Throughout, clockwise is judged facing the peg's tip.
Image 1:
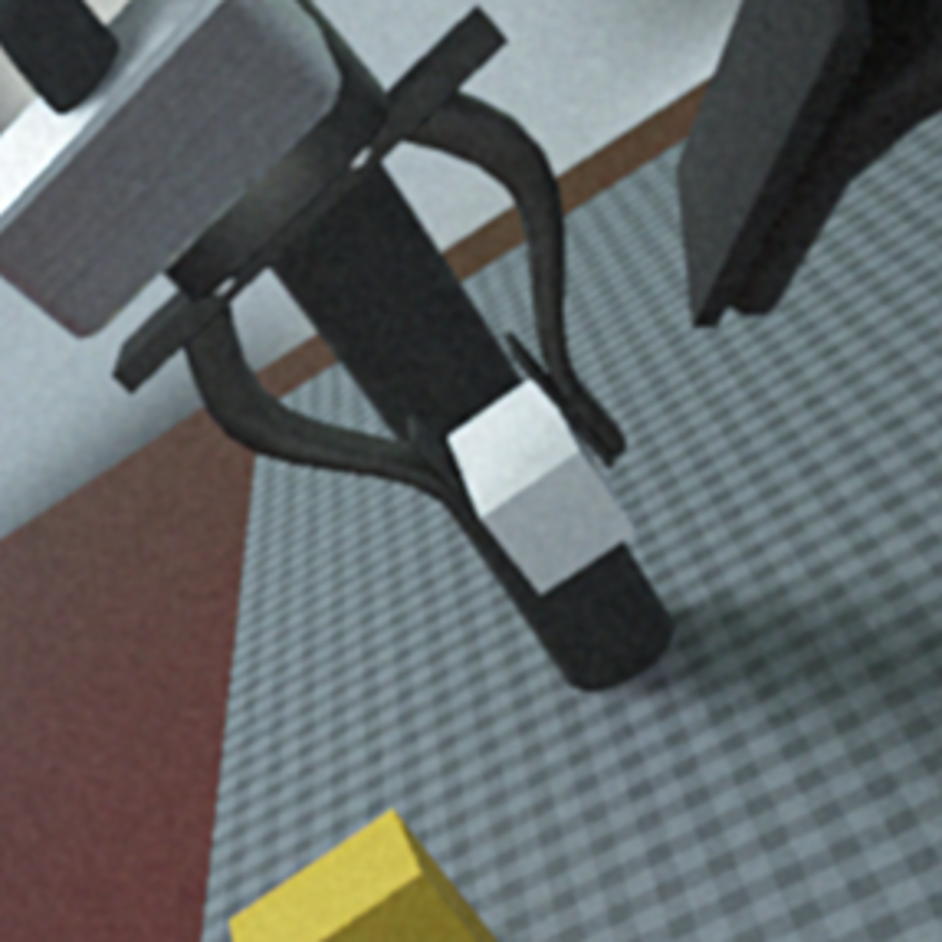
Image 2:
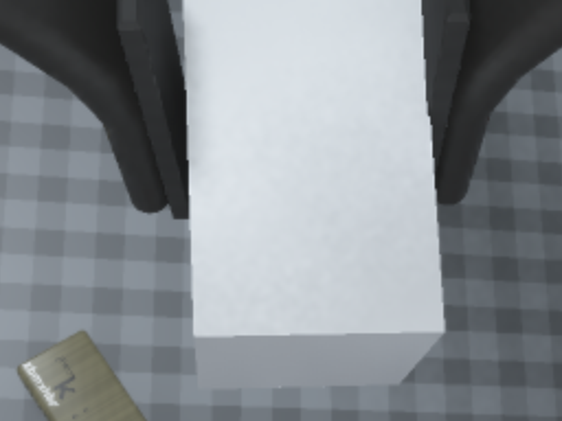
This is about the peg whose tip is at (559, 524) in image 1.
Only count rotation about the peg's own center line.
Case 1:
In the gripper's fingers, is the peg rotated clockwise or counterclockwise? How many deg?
Clockwise, 6°
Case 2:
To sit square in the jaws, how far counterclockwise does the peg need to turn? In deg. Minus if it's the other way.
+6
